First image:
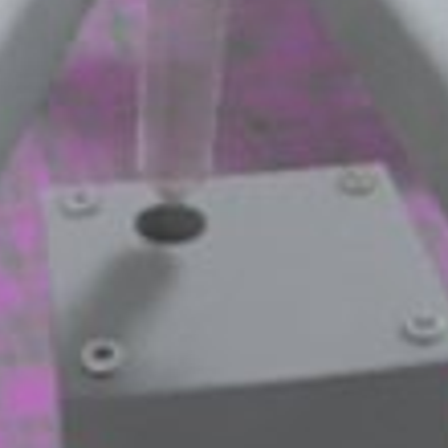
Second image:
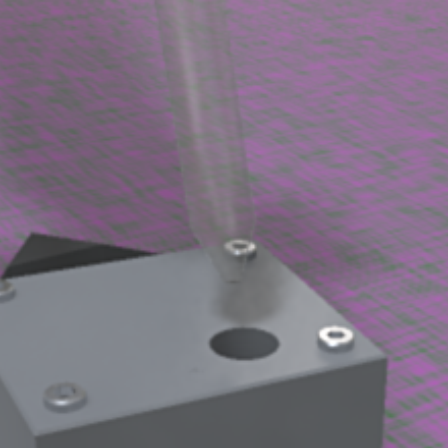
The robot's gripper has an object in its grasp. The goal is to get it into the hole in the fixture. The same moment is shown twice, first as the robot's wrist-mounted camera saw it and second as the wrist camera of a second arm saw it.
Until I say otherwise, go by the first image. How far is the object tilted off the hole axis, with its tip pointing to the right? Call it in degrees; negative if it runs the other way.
-2
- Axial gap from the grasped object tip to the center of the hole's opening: 7.3 mm
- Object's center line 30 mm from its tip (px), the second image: (198, 59)
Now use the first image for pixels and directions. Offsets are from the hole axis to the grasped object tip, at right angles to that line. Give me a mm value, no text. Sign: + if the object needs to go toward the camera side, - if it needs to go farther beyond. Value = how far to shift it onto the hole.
-4.9
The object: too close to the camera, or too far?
Too close
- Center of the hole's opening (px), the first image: (170, 223)
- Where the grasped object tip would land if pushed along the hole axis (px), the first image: (172, 244)
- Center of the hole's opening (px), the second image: (244, 343)
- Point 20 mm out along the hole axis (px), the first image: (169, 96)
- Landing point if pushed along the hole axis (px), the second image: (232, 328)
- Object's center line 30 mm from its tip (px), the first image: (181, 47)
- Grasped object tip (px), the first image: (171, 199)
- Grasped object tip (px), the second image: (232, 282)
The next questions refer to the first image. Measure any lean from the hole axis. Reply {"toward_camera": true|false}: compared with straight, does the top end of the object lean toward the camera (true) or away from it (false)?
{"toward_camera": true}
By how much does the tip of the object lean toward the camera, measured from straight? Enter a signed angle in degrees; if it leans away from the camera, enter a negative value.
-21°
